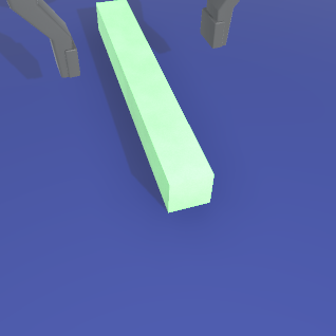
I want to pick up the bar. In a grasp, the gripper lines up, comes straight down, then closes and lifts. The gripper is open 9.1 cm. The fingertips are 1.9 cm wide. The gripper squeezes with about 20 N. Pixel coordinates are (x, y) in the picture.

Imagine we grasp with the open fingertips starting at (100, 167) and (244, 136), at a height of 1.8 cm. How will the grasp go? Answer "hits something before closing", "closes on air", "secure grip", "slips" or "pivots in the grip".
secure grip
